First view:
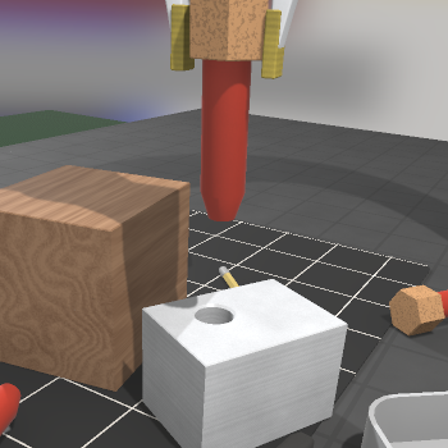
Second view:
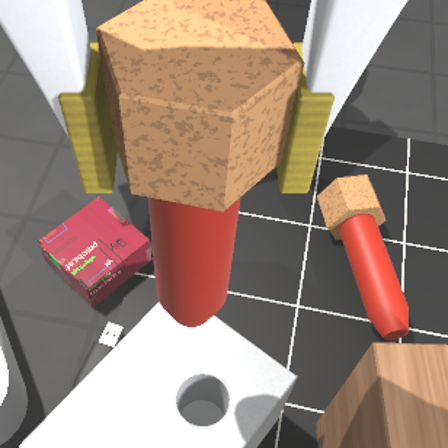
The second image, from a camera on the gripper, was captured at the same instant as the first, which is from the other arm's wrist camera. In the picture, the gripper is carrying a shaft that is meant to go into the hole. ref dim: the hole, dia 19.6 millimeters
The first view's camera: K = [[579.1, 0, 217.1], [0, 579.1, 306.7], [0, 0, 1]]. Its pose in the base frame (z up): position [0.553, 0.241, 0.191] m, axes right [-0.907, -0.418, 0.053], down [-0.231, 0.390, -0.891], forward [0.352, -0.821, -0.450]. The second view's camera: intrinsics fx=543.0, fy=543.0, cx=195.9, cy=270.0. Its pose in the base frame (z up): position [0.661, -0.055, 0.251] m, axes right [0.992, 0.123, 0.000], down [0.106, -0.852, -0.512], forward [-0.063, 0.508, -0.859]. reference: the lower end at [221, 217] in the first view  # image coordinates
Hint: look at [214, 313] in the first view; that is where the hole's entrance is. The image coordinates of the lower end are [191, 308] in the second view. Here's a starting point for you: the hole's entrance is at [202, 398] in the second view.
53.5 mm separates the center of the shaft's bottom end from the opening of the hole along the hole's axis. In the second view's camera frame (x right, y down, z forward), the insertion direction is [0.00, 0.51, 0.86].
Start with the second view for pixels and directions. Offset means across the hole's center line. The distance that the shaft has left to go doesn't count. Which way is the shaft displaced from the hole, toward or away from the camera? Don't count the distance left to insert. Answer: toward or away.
away

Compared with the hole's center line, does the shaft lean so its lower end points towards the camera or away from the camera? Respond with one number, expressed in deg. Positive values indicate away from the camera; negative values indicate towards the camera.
-1.0

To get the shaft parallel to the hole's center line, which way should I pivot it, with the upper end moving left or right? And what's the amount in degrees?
left, 1.1°

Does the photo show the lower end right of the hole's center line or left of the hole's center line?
left

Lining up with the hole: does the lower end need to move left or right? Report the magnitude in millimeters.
right, 3.8 mm
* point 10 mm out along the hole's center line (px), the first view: [215, 295]
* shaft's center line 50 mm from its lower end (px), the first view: [225, 98]
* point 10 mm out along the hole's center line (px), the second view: [203, 389]
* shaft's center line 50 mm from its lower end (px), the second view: [194, 197]
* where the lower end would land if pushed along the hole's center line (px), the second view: [192, 373]
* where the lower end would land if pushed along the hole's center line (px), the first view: [215, 323]
